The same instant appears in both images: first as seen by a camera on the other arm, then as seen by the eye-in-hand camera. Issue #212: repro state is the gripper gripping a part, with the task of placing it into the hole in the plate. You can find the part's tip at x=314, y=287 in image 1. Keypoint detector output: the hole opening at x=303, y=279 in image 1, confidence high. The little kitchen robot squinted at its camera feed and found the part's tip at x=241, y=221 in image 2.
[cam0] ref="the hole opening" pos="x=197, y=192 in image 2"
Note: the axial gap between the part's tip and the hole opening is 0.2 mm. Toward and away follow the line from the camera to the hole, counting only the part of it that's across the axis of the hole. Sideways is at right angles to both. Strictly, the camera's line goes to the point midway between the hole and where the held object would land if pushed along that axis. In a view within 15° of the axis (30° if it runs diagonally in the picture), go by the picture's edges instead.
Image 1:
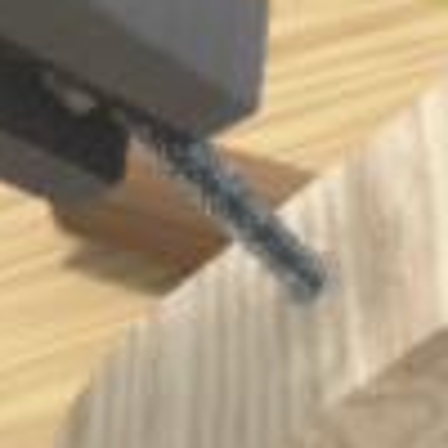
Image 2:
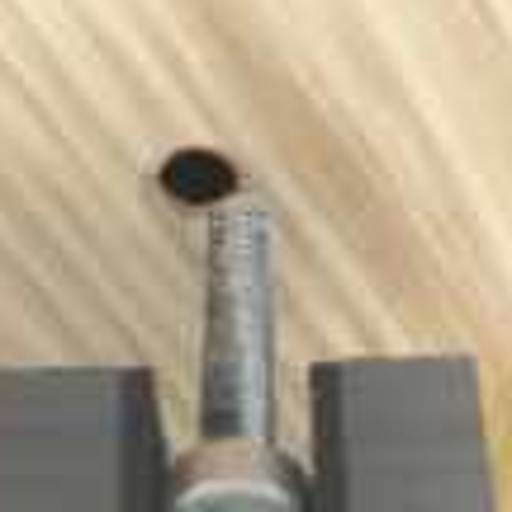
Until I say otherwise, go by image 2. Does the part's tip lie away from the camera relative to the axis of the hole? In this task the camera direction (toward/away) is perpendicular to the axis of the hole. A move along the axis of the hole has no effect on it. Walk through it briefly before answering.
Image 2: tip at x=241, y=221, hole at x=197, y=192
Image 1: tip at x=314, y=287, hole at x=303, y=279
Let g be the gap along the axis, d the offset away from image 2's camera, and s the offset to the right in image 2
s ≈ 3.2 mm
In image 2 it looks 1.9 mm out along the axis: 0.55 g + 0.83 d - 0.02 s = 1.9
In image 1 it looks -1.4 mm out along the axis: 0.92 g - 0.24 d - 0.31 s = -1.4
Solving: g = 0.1 mm, d = 2.3 mm
Answer: Yes
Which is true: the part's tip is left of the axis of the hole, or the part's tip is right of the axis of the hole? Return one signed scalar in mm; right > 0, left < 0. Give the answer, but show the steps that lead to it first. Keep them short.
Tip at x=241, y=221, hole at x=197, y=192
Gap along the axis ≈ 0.2 mm
Pushed straight in, it lands at x=241, y=220
Its miss has a component of 44.7 px right
Scale that way ≈ 14.15 px/mm
Offset = 44.7 / 14.15 = 3.2 mm
Answer: +3.2
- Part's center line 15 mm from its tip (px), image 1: x=216, y=186
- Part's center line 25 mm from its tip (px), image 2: x=237, y=446
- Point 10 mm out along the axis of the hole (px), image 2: x=194, y=274
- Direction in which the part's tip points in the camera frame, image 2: [-0.02, -0.65, 0.76]
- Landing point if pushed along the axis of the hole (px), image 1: x=315, y=288
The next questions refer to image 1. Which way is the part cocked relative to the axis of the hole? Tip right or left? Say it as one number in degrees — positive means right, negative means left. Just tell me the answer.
0
